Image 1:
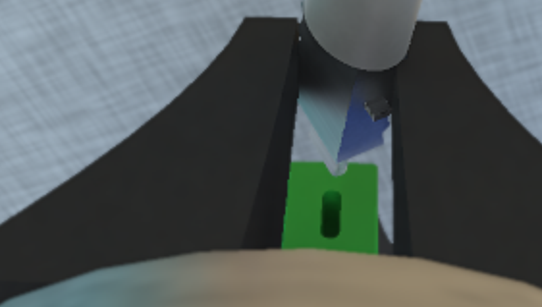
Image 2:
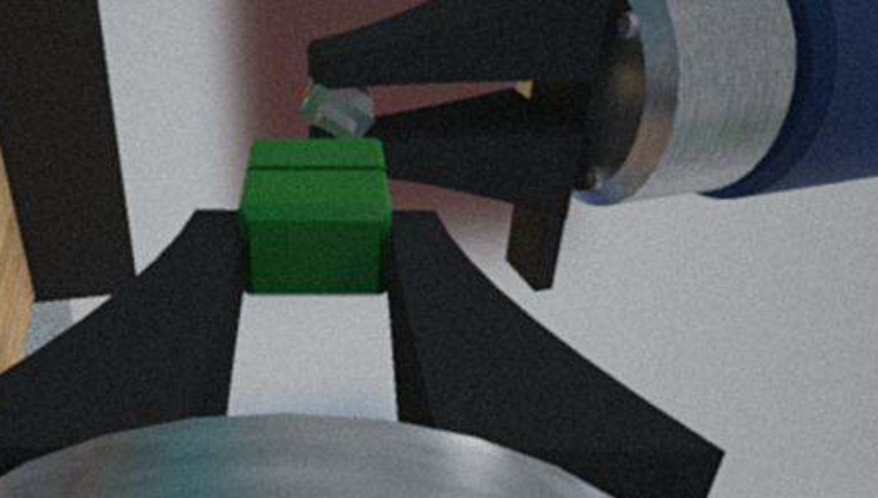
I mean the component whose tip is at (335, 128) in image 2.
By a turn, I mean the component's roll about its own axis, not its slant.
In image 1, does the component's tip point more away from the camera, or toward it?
away
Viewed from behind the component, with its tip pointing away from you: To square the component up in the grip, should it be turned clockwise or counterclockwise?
clockwise
